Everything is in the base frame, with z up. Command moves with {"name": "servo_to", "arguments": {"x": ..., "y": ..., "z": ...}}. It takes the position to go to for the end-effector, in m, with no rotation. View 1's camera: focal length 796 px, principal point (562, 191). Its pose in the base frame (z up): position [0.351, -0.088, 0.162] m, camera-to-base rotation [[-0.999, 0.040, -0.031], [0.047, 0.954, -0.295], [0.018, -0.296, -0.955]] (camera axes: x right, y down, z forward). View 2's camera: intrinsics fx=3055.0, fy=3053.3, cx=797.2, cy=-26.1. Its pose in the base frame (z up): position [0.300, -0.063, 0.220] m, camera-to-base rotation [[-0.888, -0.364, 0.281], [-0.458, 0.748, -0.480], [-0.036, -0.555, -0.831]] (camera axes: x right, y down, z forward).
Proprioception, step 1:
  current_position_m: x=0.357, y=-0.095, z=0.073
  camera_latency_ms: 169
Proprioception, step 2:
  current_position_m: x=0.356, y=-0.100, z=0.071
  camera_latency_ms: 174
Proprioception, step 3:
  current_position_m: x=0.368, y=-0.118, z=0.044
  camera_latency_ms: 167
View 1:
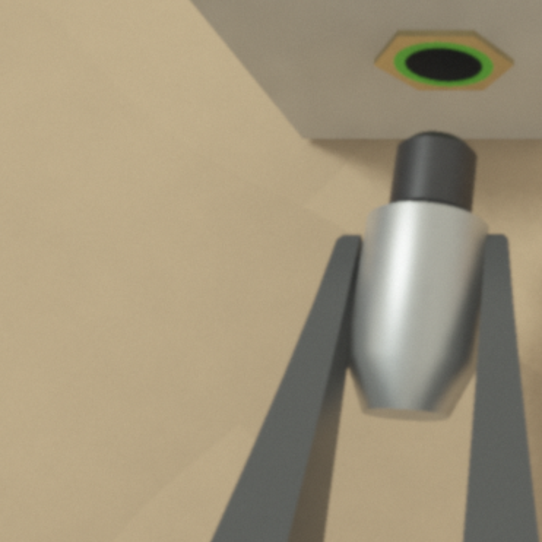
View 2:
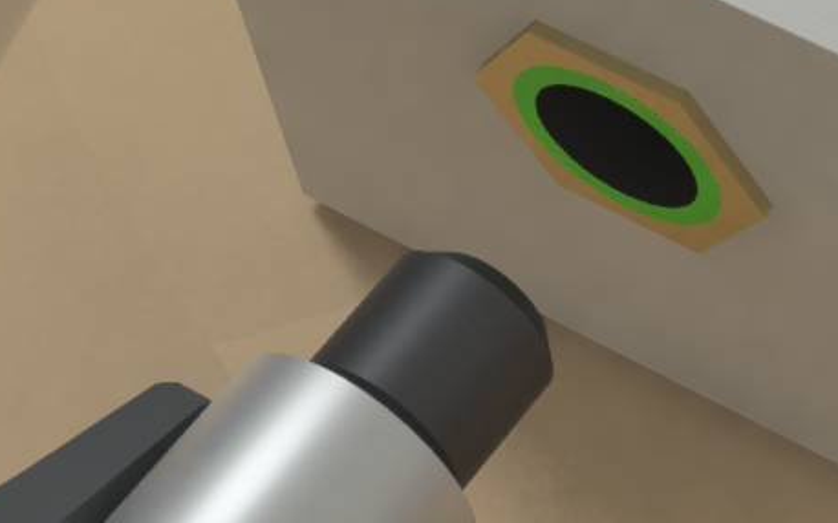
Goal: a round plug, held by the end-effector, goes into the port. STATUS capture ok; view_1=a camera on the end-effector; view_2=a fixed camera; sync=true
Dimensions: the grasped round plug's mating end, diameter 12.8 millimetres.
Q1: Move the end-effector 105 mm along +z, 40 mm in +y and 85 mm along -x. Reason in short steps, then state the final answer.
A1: Now at x=0.368, y=-0.118, z=0.044
Move by x=-0.085, y=0.040, z=0.105
x: 0.368 - 0.085 = 0.283
y: -0.118 + 0.040 = -0.078
z: 0.044 + 0.105 = 0.149
Final answer: {"name": "servo_to", "arguments": {"x": 0.283, "y": -0.078, "z": 0.149}}
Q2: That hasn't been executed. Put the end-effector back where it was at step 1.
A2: {"name": "servo_to", "arguments": {"x": 0.357, "y": -0.095, "z": 0.073}}
